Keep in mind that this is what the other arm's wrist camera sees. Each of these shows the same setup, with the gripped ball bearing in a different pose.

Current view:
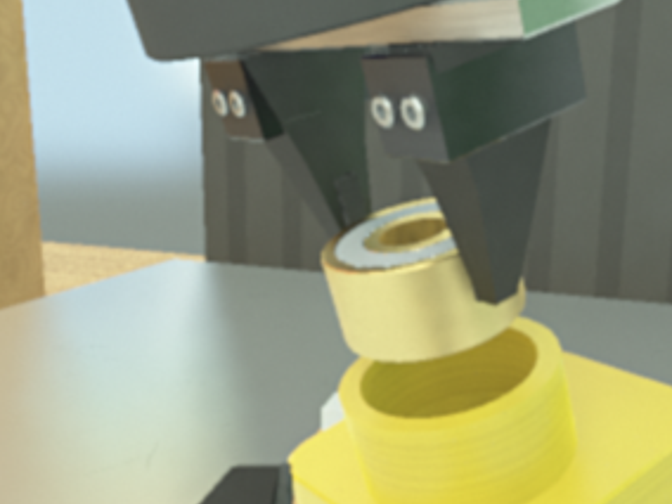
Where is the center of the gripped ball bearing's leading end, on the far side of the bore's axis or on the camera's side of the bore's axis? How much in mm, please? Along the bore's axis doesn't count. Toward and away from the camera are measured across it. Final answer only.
0.0 mm
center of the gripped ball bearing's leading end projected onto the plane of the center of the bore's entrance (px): (447, 367)

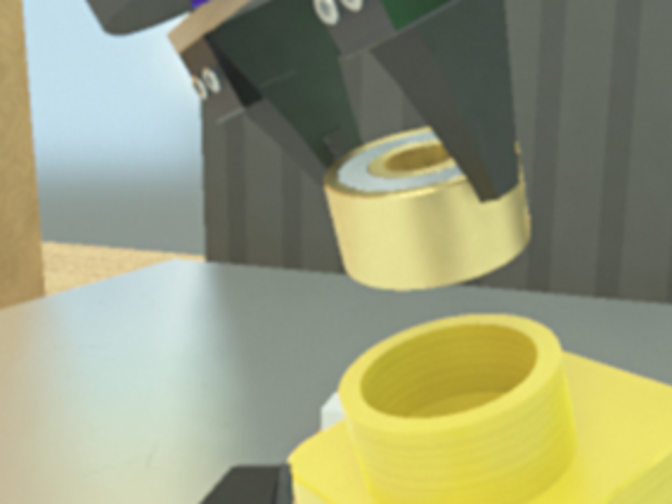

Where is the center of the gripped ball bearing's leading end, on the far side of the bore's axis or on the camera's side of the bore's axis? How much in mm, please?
far side, 2.5 mm
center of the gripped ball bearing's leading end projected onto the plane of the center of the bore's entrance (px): (463, 358)

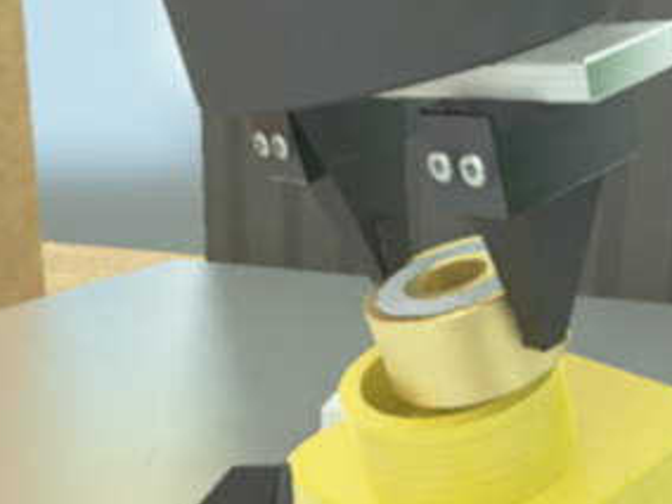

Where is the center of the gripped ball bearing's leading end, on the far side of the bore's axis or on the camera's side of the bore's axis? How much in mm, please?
camera's side, 4.2 mm
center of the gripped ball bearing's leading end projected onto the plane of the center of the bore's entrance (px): (482, 368)

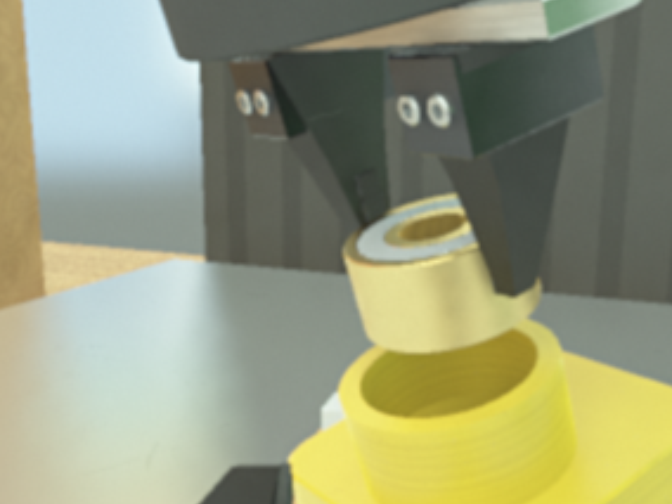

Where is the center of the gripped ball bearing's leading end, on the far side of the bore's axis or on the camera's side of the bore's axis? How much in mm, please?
far side, 5.5 mm
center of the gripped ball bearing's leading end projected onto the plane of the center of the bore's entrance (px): (462, 351)

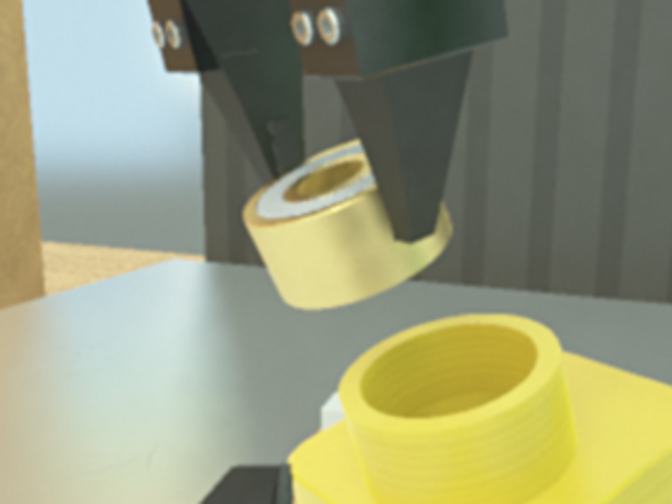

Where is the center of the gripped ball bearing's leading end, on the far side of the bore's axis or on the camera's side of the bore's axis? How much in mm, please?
far side, 6.8 mm
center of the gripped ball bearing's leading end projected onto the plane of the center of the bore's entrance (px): (395, 366)

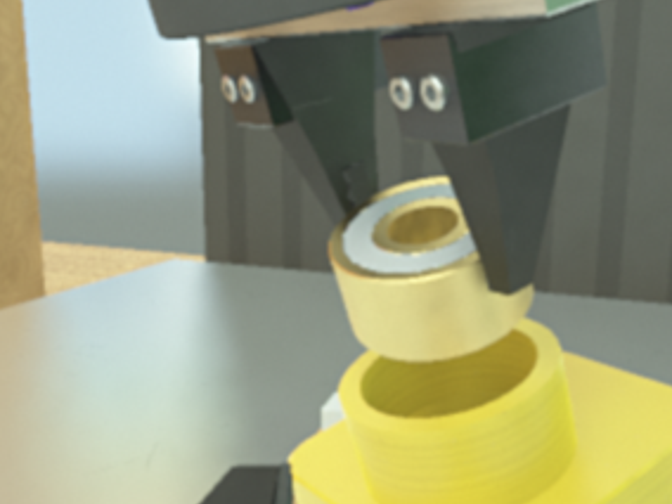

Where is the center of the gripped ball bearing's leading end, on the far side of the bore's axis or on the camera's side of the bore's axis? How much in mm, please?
far side, 0.7 mm
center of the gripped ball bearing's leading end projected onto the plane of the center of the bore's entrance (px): (456, 363)

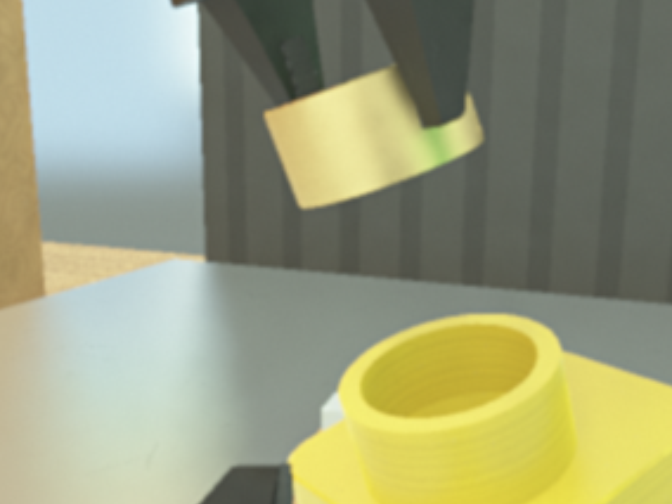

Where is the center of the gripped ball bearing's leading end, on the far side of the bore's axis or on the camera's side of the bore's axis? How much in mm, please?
far side, 2.1 mm
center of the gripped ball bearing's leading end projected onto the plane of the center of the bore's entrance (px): (440, 364)

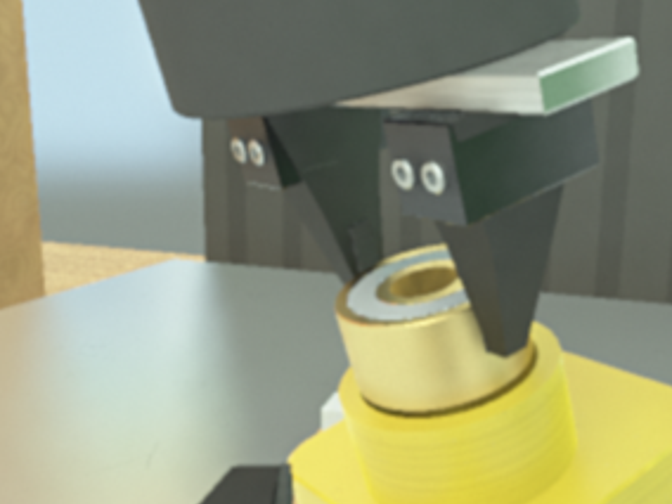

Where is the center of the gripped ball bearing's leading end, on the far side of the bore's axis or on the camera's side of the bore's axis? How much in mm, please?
camera's side, 0.2 mm
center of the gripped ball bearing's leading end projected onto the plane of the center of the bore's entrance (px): (445, 368)
